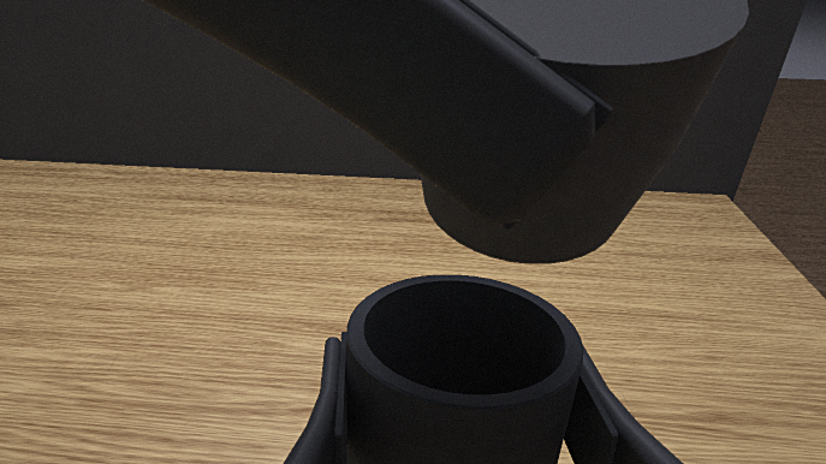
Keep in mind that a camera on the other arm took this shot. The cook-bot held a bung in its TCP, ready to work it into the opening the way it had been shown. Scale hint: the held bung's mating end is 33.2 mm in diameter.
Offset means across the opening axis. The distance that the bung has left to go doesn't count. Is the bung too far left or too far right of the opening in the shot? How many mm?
Right, 5.8 mm
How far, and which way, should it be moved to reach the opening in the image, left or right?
5.8 mm left
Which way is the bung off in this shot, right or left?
It's off to the right.
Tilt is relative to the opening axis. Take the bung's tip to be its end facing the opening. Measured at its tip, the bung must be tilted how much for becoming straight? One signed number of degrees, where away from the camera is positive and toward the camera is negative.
-16°
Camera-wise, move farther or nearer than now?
Farther
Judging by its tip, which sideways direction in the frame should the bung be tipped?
Right
